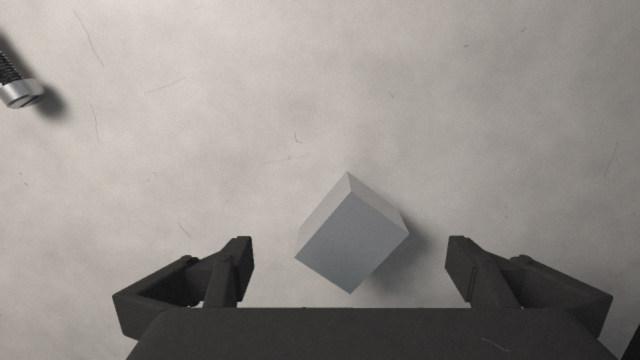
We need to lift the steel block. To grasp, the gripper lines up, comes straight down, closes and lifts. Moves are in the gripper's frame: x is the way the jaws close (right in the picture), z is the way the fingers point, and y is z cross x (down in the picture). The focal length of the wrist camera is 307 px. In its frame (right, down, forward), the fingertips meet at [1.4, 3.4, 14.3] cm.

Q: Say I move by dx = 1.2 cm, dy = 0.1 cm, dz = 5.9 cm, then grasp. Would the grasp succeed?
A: No.

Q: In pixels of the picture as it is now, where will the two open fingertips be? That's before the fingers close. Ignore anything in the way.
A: [292, 203] and [432, 202]

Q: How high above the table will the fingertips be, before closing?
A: 3.2 cm

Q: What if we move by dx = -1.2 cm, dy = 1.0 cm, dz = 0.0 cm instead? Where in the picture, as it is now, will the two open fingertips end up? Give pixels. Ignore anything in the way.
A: [229, 269] and [417, 269]

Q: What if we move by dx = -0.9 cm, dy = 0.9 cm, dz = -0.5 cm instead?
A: [233, 274] and [428, 274]

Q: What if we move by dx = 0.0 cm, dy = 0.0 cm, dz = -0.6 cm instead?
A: [250, 259] and [451, 259]

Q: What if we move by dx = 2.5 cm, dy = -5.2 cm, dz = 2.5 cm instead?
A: [306, 132] and [492, 130]

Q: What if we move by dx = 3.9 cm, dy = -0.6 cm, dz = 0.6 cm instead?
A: [335, 234] and [526, 234]

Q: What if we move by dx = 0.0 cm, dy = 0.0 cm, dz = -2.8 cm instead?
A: [237, 292] and [473, 292]

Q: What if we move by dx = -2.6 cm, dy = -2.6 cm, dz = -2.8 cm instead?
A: [158, 233] and [411, 232]

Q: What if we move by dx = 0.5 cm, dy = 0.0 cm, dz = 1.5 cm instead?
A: [270, 236] and [446, 235]
